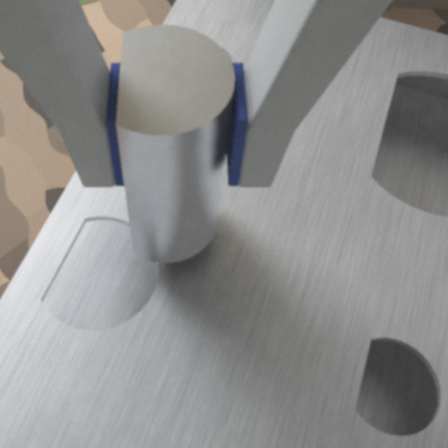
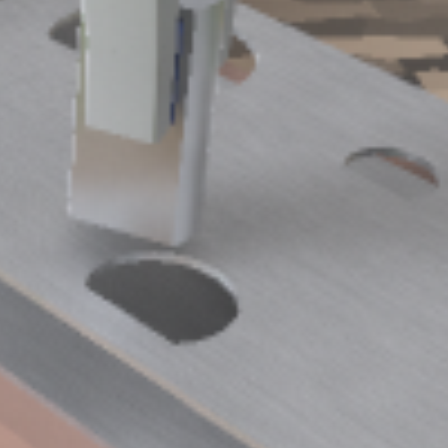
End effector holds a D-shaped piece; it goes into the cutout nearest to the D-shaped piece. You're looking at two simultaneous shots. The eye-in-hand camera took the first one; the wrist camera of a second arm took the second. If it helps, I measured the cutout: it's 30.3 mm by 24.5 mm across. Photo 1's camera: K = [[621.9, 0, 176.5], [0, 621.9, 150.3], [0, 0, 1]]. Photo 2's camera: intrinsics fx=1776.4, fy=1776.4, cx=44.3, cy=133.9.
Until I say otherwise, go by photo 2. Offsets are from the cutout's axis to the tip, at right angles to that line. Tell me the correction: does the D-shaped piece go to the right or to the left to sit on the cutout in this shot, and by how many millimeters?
To the right, 6.8 millimeters

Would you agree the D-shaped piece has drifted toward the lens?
No

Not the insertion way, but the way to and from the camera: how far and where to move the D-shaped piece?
20.1 mm closer to the camera

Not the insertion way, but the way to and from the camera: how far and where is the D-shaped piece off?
20.1 mm too far from the camera

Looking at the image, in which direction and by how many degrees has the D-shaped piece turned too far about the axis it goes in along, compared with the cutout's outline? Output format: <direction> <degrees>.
counterclockwise 22

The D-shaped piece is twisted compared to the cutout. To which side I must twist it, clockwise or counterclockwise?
Clockwise
